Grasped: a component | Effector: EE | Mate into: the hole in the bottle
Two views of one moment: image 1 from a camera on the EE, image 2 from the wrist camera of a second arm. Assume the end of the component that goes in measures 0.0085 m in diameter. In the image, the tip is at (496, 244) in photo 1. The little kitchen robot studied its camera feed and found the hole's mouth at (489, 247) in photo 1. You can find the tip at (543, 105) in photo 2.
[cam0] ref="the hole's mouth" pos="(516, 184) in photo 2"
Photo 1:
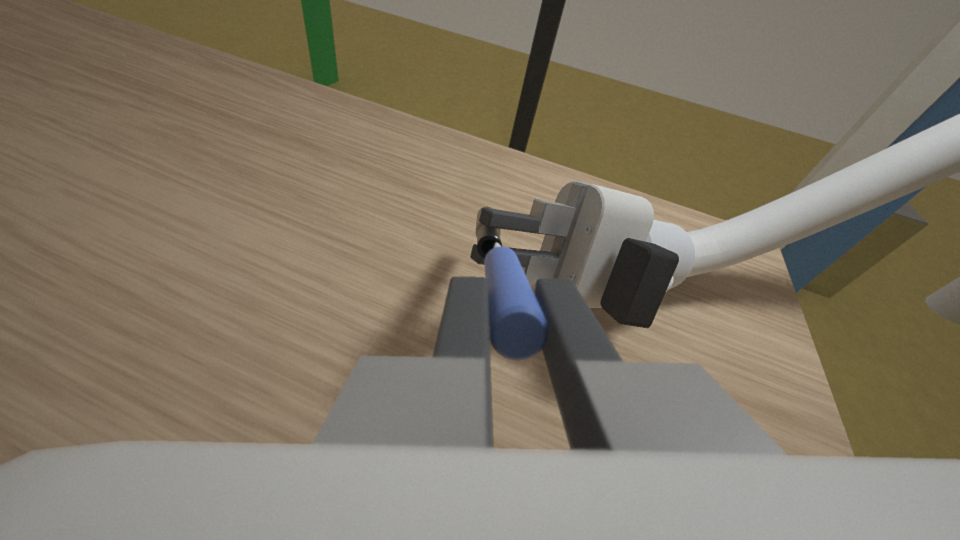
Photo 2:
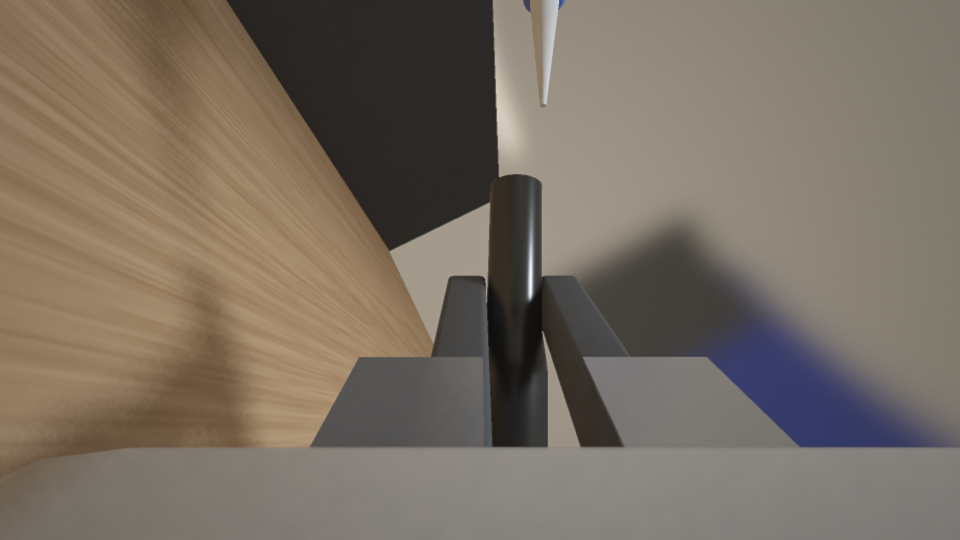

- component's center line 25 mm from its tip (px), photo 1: (499, 256)
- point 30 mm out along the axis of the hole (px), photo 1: (490, 261)
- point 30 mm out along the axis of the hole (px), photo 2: (518, 85)
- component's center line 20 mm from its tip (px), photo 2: (543, 42)
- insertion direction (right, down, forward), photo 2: [-0.04, 0.98, -0.19]
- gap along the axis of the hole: 23 mm
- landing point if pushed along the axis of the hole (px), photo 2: (542, 183)
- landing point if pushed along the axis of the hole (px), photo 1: (495, 235)
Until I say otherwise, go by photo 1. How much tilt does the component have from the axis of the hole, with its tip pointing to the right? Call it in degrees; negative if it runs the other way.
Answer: 0
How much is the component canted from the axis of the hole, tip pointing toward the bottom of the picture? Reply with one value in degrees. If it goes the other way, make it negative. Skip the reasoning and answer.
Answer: 0
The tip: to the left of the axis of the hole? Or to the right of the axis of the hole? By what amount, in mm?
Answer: 3 mm right
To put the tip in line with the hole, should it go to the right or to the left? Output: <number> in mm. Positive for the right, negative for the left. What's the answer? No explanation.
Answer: -3
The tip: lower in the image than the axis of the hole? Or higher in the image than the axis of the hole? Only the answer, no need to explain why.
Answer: higher
